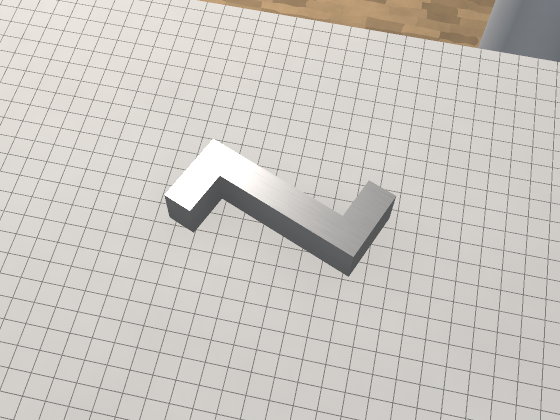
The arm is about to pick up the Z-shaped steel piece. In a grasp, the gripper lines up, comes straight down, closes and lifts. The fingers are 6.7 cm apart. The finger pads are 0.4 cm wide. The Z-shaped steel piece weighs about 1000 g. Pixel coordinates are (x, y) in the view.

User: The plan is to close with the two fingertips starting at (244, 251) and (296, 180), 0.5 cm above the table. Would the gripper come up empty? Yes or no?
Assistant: No
